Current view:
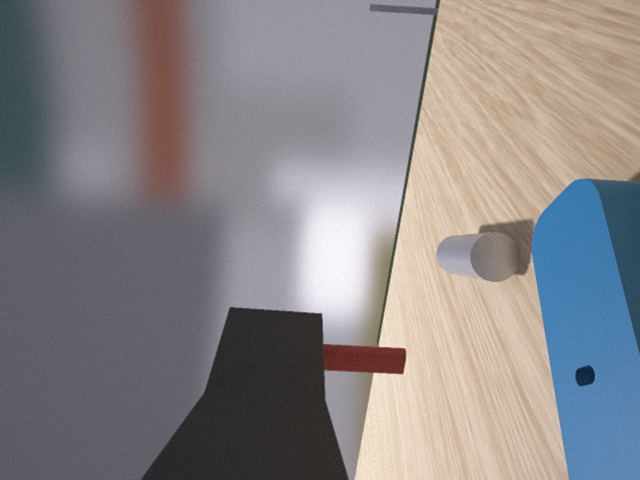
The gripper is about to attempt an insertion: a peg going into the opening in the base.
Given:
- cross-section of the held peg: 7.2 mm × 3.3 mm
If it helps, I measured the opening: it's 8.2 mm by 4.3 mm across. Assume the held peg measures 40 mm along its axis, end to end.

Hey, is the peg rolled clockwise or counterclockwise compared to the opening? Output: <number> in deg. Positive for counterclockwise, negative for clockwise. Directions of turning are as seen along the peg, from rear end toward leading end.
35.7
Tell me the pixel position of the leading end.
(404,361)
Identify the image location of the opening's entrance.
(584,376)
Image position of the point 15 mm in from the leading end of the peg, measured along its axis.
(340,358)
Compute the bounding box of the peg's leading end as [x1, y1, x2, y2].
[401, 348, 406, 374]
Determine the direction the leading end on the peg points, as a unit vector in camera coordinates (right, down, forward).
[1.00, 0.05, 0.00]
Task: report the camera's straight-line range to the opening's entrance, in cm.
13.0 cm
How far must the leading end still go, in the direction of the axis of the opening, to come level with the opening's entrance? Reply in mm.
42.8 mm
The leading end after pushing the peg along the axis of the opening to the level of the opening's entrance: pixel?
(584,372)
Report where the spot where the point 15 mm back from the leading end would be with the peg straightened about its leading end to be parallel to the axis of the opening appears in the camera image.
(340,357)
